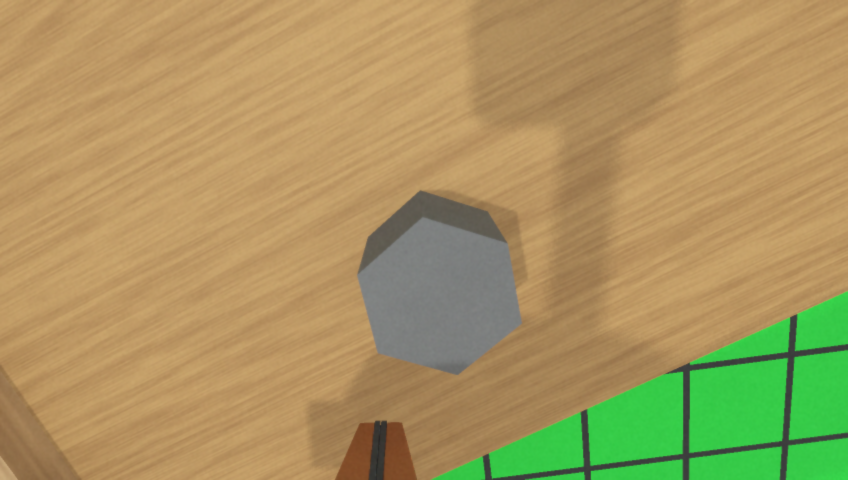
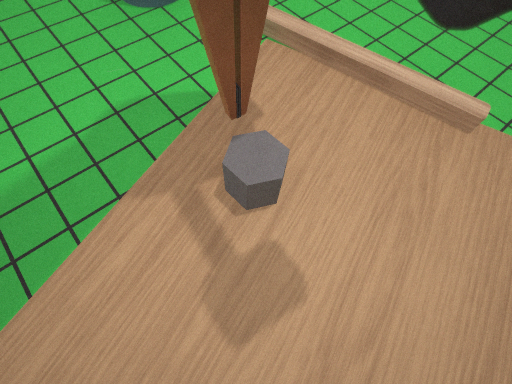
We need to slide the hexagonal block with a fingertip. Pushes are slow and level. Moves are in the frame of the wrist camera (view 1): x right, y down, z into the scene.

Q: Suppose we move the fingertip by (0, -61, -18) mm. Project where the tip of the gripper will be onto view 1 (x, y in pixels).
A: (377, 234)

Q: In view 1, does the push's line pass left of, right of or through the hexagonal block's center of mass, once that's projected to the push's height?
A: Left of it

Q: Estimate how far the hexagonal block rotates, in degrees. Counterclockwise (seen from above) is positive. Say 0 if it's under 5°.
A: -47

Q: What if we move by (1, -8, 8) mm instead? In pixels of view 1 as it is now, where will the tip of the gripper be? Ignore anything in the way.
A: (387, 400)

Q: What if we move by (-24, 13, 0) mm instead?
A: (305, 475)

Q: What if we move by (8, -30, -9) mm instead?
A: (407, 339)
